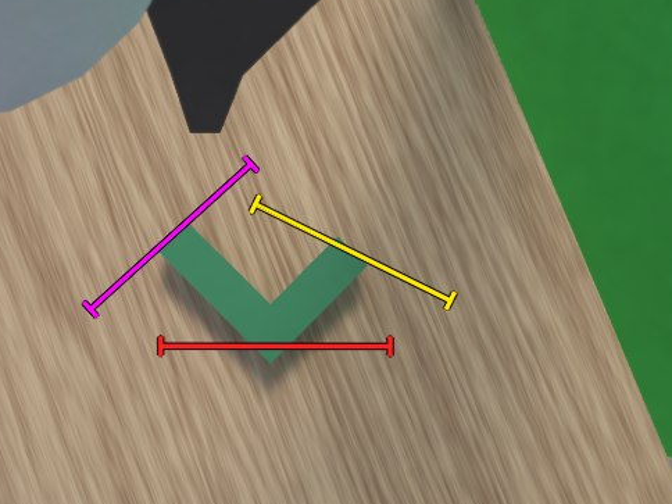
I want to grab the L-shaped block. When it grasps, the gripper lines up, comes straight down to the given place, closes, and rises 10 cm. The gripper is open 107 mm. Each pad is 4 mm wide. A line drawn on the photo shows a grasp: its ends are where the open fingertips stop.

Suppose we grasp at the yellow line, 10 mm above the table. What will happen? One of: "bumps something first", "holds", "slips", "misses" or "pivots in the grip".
slips
